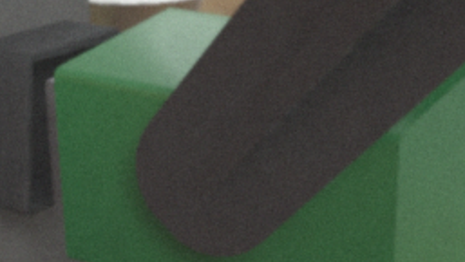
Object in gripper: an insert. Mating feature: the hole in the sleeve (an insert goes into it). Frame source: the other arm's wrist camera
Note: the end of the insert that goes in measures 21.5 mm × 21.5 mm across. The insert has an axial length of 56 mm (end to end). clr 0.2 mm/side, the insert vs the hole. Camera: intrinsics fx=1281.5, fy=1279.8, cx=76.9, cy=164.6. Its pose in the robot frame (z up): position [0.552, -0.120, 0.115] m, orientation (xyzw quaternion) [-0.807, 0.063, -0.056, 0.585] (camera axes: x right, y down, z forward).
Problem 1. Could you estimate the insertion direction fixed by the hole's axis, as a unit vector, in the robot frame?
[-0.71, 0.71, 0.00]
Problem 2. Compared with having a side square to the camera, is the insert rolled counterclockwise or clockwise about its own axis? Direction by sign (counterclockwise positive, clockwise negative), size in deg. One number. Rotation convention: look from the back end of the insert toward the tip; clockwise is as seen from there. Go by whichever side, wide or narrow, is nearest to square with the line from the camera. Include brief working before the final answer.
Across its tip, its midline runs from (85, 60) to (92, 183)
Square to the camera, that would run from (102, 58) to (75, 188)
So it's rolled about 27° counterclockwise
So: 27
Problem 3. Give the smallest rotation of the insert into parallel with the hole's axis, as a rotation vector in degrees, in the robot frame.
[0, 0, 0]
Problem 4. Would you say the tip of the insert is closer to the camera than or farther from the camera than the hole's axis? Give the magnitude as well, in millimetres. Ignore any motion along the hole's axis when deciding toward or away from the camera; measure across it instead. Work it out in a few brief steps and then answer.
Tip at (88, 123), hole at (76, 120)
Gap along the axis ≈ 2.3 mm
Pushed straight in, it lands at (76, 120)
Its miss has a component of 0.6 px farther from the camera
Scale that way ≈ 3.57 px/mm
Offset = 0.6 / 3.57 = 0.2 mm
So: 0.2 mm farther
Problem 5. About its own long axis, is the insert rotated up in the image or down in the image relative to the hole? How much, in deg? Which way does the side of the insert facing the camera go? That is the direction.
8° down
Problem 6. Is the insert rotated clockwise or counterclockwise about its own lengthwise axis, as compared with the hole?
counterclockwise
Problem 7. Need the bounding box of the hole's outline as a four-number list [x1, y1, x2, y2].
[33, 39, 117, 205]
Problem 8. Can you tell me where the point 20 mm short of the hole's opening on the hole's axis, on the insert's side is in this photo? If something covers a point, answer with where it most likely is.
(188, 144)
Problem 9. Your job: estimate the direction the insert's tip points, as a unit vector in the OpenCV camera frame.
[-0.82, -0.19, 0.55]
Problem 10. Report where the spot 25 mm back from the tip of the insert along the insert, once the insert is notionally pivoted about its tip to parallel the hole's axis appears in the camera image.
(232, 153)
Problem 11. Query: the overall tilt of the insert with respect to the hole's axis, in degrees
0
